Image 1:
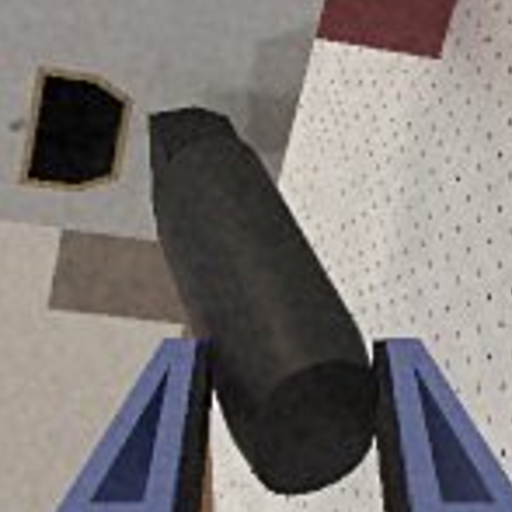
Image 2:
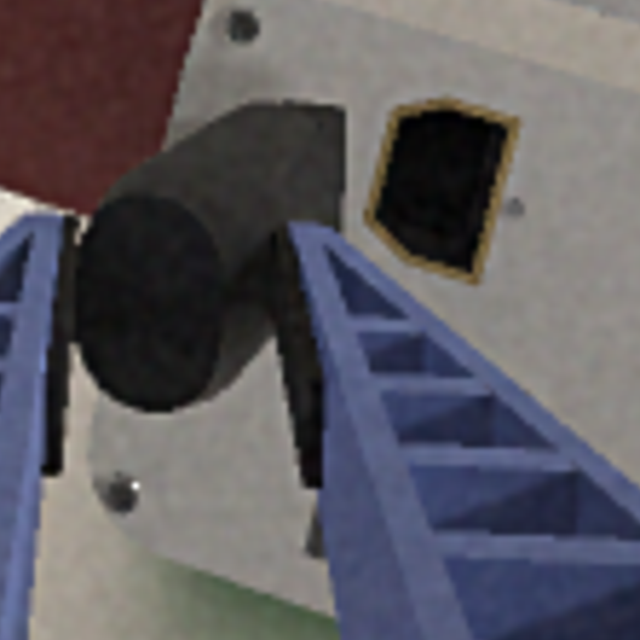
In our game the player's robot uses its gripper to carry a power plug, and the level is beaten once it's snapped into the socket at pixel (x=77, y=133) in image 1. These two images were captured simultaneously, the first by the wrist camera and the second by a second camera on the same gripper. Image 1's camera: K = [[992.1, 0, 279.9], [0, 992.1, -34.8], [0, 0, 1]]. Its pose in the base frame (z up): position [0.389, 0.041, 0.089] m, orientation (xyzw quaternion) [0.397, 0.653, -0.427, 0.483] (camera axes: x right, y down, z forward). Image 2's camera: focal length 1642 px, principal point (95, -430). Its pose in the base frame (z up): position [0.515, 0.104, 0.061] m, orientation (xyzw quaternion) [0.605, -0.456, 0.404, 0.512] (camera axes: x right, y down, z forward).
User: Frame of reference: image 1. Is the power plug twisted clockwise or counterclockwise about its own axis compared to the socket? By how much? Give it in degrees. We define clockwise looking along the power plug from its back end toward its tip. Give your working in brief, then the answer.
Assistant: Across its tip, its midline runs from (150, 163) to (227, 149)
Matched to the socket, that would run from (150, 155) to (226, 157)
So it's rolled about 13° counterclockwise
So: 13 degrees counterclockwise
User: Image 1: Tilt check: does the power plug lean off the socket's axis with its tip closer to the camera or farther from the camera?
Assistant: closer
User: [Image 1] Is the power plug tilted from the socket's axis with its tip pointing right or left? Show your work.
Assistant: Tip at (189, 156)
50 mm back along its center line: (314, 423)
If it were straight, that would be at (199, 416)
The difference has a component of 118.9 px right
At about 10.08 px/mm, that's 118.9 / 10.08 = 11.8 mm
Its back end leans asin(11.8 / 50) = 14° that way, so its tip points left
So: left
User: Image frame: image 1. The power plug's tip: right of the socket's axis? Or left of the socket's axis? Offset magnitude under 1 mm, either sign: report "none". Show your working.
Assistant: Tip at (189, 156), socket at (77, 133)
Gap along the axis ≈ 6.4 mm
Pushed straight in, it lands at (188, 135)
Its miss has a component of 111.0 px right
Scale that way ≈ 6.78 px/mm
Offset = 111.0 / 6.78 = 16.4 mm
So: right
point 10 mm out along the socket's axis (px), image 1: (71, 168)
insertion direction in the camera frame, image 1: [-0.11, -0.32, 0.94]
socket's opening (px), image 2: (438, 183)
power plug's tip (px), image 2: (295, 177)
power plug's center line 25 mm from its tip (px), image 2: (232, 229)
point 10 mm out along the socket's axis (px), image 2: (444, 212)
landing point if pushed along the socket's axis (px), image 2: (296, 160)
